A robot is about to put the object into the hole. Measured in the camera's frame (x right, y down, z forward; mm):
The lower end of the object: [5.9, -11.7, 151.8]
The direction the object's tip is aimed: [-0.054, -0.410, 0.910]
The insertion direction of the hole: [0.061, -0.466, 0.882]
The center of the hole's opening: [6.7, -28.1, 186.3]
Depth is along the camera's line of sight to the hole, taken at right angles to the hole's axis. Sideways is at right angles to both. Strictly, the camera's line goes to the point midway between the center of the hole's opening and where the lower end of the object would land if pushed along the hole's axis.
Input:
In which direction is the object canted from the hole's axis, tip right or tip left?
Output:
Left
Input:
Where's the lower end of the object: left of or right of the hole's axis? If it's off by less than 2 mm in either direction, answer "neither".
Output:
neither
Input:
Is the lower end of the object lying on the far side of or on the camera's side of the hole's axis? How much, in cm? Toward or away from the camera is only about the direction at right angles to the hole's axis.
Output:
Camera's side, 0.2 cm
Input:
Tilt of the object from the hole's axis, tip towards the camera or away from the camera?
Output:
Away
